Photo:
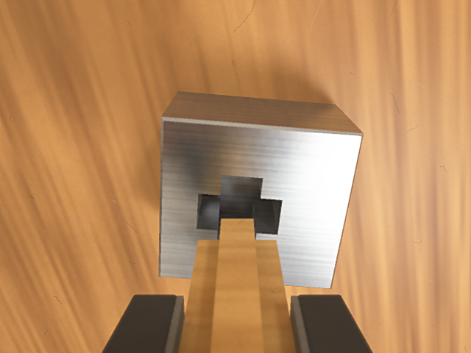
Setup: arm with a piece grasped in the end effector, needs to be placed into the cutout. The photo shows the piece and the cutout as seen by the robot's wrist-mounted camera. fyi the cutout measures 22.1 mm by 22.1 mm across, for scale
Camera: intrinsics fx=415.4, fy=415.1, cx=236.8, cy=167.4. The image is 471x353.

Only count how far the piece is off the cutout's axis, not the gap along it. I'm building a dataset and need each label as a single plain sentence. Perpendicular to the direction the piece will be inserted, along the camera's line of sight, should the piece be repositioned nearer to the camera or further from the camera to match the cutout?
It should be repositioned nearer to the camera.

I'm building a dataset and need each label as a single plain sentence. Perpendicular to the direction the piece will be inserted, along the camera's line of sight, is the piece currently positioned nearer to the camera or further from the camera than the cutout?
It is positioned further from the camera.

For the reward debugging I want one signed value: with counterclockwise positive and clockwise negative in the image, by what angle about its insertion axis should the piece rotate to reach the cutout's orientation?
-5°

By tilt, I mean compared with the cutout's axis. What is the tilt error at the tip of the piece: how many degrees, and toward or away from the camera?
2° away from the camera

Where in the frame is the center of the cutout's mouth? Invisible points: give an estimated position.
(238, 214)

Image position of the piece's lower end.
(237, 252)

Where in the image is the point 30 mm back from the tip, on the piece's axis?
(237, 338)

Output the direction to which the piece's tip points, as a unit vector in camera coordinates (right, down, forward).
[0.00, -0.34, 0.94]

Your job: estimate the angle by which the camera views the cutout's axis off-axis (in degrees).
28°

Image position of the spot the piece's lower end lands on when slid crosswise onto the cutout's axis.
(238, 230)

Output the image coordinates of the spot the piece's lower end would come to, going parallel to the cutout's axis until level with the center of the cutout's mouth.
(237, 234)

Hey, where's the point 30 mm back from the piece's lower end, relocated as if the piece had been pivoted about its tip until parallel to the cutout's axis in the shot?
(237, 342)
